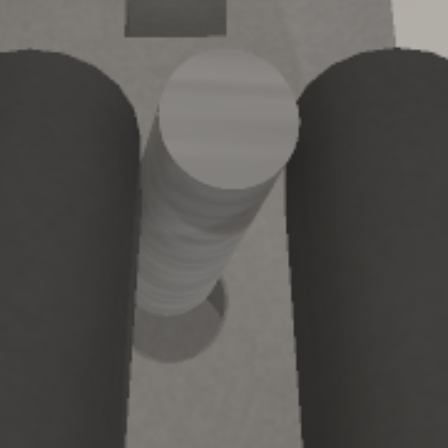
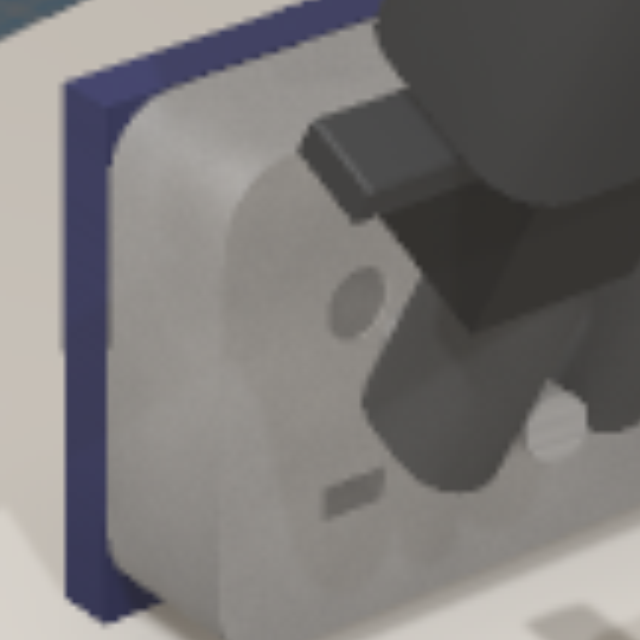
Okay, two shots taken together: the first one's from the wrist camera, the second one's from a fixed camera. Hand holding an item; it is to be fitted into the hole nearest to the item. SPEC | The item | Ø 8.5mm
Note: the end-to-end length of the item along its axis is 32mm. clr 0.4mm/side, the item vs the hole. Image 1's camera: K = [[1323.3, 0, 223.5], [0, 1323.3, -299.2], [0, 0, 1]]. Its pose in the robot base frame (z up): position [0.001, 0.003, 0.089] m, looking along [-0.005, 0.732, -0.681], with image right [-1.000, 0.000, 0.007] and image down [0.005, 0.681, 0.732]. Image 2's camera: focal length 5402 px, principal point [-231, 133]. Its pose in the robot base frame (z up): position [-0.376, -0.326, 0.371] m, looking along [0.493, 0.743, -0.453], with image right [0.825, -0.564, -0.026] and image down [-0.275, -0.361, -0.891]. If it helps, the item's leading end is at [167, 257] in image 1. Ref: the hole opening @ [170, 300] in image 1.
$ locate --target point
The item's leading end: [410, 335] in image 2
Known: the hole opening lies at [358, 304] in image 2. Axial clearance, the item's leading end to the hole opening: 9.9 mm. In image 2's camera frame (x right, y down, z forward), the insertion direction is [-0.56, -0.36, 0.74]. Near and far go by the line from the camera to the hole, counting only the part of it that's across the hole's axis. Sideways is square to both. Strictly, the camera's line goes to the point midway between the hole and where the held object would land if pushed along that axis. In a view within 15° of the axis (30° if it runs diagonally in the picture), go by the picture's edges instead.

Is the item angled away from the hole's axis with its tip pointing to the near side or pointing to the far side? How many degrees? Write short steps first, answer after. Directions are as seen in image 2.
Tip at [410, 335]
30 mm back along its center line: [546, 421]
If it were straight, that would be at [577, 435]
The difference has a component of 29.7 px to the near side
At about 5.46 px/mm, that's 29.7 / 5.46 = 5.4 mm
Its tail end leans asin(5.4 / 30) = 10° that way, so its tip points to the far side
So: 10° to the far side
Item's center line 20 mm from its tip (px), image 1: [201, 179]
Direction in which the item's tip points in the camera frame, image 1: [-0.15, 0.59, 0.79]
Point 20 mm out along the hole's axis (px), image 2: [465, 368]
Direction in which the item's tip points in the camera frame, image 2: [-0.43, -0.30, 0.85]
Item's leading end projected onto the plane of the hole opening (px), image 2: [358, 304]
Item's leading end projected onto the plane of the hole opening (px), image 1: [170, 301]
